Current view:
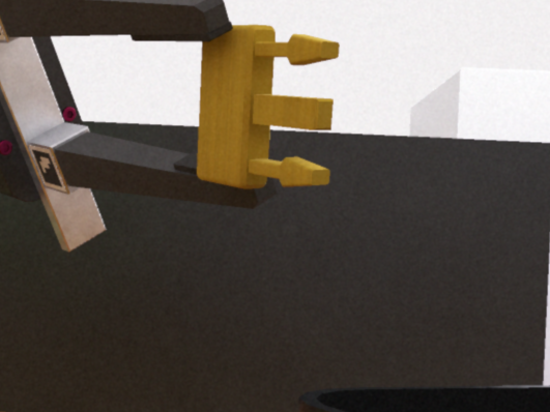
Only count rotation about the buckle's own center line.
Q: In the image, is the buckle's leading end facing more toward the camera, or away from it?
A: toward

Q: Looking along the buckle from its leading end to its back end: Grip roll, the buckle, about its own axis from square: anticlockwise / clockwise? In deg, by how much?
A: 24° clockwise
